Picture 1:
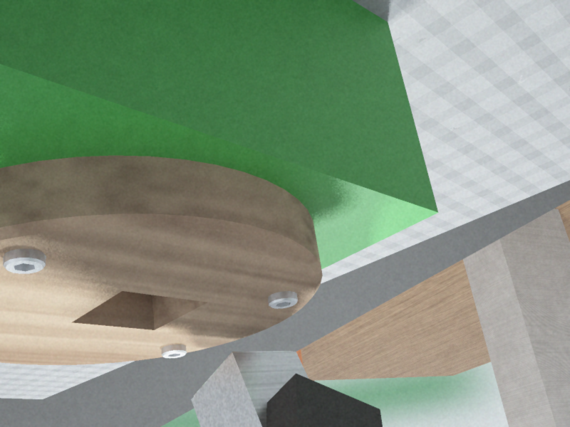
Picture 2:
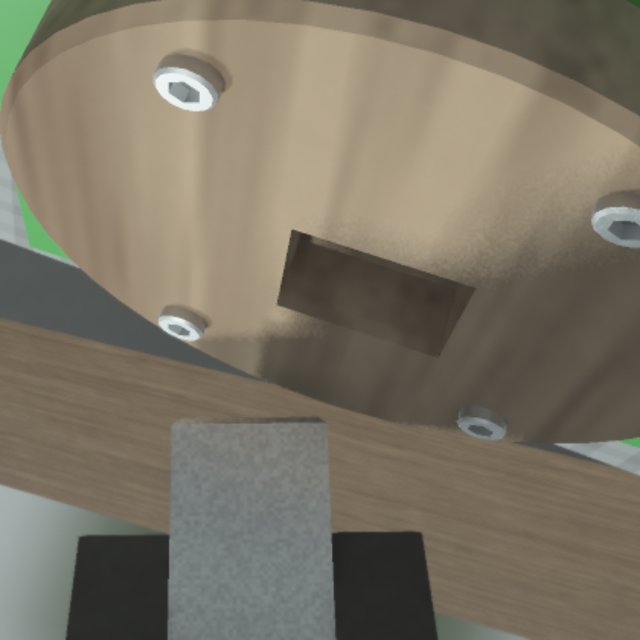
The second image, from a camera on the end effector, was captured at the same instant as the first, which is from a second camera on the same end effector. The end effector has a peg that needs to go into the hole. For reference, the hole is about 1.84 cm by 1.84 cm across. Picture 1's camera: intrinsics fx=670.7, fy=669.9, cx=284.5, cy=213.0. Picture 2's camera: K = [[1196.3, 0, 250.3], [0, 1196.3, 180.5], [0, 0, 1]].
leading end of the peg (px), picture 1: [242, 371]
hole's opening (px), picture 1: [139, 312]
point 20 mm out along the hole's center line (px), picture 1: [145, 420]
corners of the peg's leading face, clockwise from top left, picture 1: [232, 351], [288, 350], [251, 389], [195, 393]
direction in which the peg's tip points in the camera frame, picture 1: [-0.38, -0.73, 0.57]
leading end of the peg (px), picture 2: [249, 435]
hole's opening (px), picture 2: [369, 297]
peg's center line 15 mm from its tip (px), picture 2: [250, 562]
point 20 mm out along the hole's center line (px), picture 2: [312, 480]
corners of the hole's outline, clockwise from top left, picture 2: [291, 228], [476, 288], [438, 358], [276, 305]
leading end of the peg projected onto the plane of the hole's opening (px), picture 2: [269, 376]
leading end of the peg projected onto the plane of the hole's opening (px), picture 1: [238, 336]
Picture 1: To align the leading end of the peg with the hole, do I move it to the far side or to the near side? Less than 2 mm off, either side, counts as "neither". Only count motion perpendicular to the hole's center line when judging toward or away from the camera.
near side
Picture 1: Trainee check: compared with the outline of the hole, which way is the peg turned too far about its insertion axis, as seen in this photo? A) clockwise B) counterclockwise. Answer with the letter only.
B
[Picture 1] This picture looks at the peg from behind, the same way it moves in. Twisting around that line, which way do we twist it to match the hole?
Clockwise.
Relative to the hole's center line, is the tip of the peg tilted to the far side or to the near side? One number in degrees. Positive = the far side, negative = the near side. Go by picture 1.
14.0
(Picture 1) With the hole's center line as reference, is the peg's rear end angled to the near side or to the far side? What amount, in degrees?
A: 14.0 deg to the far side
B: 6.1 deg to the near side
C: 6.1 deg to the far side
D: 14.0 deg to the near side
D
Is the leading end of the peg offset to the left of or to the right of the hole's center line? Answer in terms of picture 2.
left
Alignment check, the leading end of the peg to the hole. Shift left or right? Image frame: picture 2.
right
